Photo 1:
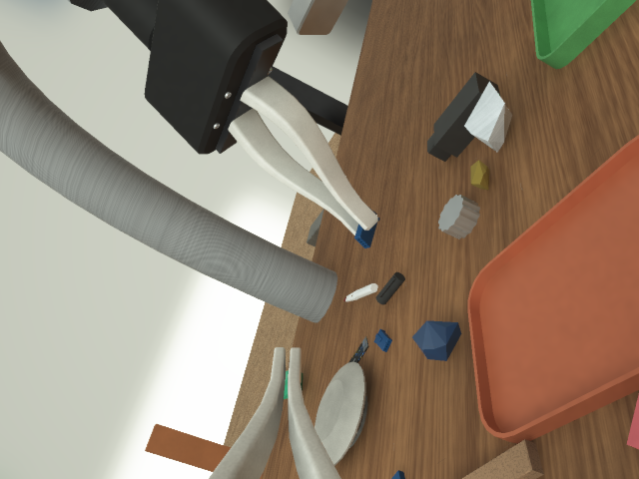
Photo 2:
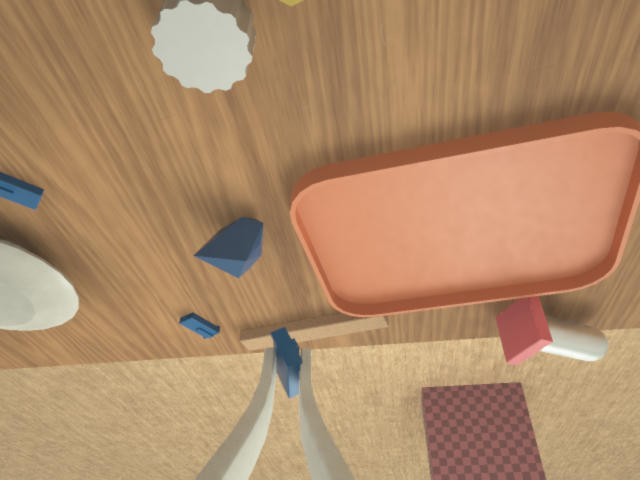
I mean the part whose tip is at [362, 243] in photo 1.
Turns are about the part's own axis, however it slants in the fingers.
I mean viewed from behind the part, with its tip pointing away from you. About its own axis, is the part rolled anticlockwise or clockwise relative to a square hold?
anticlockwise

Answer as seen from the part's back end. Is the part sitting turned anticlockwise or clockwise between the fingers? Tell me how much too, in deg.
anticlockwise, 27°

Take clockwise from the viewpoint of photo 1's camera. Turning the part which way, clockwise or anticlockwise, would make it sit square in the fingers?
anticlockwise
